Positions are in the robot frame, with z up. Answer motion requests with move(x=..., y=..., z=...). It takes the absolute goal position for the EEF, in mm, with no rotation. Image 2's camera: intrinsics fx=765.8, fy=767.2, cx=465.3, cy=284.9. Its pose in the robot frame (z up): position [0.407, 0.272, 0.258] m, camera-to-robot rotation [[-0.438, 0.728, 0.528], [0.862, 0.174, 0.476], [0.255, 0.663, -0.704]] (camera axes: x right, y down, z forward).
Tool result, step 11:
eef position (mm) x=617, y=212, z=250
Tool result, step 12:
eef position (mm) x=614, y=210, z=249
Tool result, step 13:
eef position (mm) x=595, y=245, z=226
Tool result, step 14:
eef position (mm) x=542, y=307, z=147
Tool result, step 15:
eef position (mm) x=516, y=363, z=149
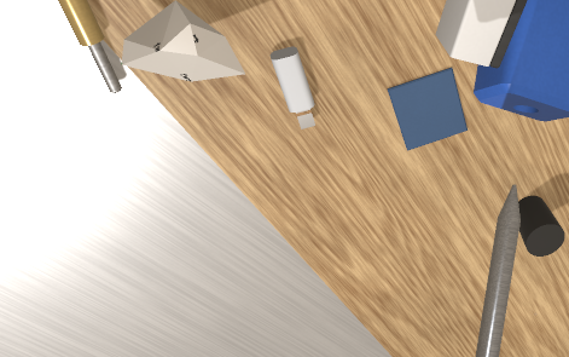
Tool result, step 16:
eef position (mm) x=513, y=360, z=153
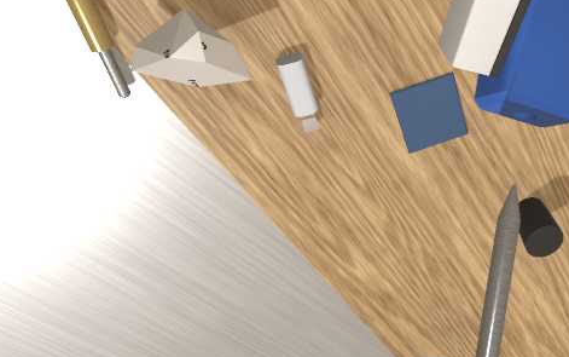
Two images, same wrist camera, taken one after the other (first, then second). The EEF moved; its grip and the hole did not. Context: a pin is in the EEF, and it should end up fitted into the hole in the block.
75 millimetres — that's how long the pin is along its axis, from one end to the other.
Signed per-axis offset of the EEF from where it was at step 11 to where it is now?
x=-104, y=148, z=-97

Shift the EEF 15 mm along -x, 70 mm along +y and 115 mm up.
move(x=498, y=430, z=268)
